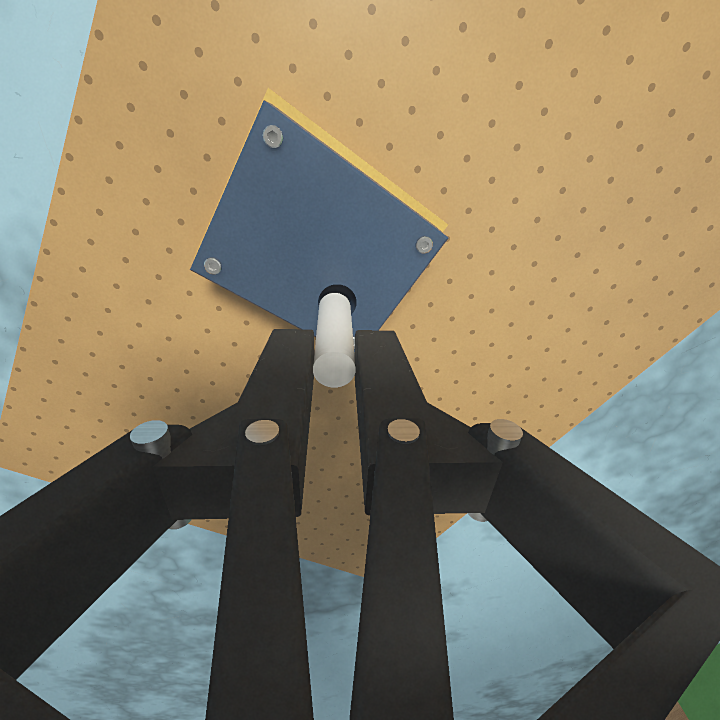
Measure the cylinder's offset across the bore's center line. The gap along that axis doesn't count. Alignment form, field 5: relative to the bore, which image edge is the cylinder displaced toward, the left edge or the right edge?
Left edge

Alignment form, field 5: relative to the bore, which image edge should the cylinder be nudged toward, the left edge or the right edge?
Right edge

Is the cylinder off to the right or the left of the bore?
It's off to the left.
